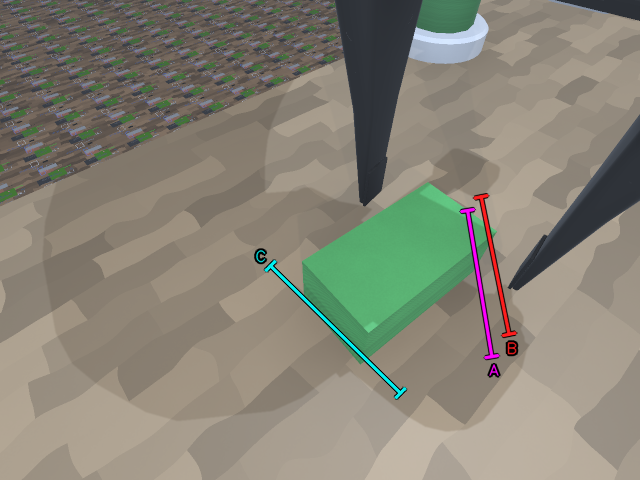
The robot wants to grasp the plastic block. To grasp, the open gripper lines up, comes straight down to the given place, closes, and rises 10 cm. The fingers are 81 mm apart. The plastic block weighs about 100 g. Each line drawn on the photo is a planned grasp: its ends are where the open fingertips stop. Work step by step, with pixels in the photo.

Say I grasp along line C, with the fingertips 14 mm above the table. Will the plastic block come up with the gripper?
Open fingertips: (270, 265) and (400, 393)
Way in: clear.
The fingers overlap it by 19 mm from their tips.
Width at the pads: 41 mm
Once gripped, the pads press on it head-on.
Weight: about 100 g
Center of mass: (396, 266), 39 mm horizontally from the middle of where it's gripped
The pads can hold that.
Answer: Yes.
